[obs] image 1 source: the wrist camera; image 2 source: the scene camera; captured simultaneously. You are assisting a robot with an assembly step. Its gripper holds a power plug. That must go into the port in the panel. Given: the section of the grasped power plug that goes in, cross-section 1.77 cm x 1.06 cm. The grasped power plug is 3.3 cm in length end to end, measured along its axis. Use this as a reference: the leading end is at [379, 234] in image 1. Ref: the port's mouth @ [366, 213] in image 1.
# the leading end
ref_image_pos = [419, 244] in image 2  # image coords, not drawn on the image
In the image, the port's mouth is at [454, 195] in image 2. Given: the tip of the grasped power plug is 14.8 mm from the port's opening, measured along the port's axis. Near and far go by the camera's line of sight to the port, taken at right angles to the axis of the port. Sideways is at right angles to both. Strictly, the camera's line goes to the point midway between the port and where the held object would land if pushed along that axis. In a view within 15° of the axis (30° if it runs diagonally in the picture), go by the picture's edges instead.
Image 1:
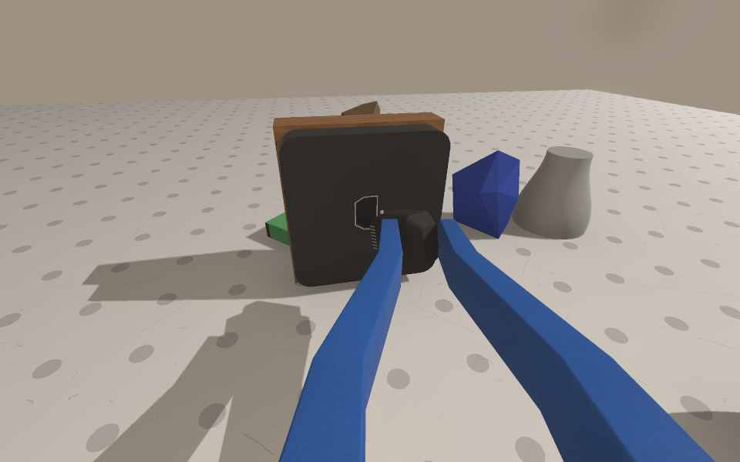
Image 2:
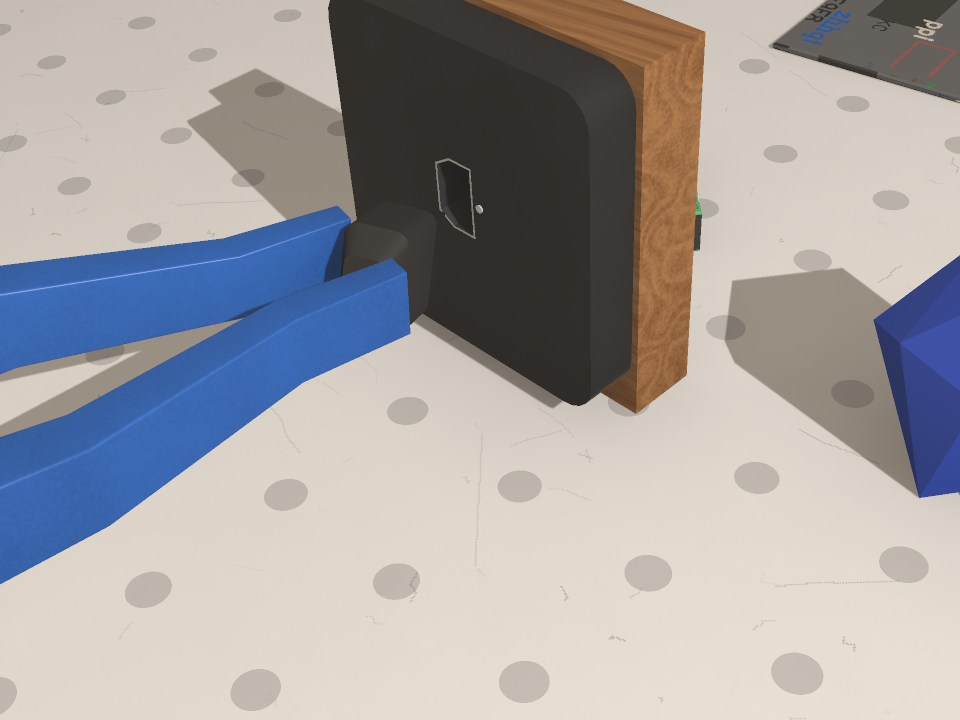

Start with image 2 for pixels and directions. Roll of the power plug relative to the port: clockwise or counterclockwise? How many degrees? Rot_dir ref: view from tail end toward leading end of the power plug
0.0 degrees
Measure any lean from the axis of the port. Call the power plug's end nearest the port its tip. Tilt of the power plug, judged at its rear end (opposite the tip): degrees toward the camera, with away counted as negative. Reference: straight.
32.4°
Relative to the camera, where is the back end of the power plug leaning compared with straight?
Toward the camera
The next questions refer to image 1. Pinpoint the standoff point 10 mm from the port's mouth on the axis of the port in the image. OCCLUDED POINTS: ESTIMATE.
[370, 222]
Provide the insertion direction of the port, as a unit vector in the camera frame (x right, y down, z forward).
[-0.21, -0.50, 0.84]
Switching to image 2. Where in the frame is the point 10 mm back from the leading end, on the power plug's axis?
[402, 257]
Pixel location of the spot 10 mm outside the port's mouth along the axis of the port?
[422, 214]
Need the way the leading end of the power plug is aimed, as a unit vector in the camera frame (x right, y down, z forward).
[0.32, -0.36, 0.88]
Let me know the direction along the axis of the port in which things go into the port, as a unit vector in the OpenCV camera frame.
[0.72, -0.48, 0.50]
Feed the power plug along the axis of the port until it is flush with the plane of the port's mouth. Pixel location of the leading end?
[466, 215]
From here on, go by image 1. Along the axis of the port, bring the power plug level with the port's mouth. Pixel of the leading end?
[372, 219]
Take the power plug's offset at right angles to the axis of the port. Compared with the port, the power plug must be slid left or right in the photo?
Left
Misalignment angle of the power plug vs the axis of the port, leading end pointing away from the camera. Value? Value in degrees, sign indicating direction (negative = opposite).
8.9
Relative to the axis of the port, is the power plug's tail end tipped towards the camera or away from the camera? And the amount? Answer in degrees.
Towards, 8.9 degrees
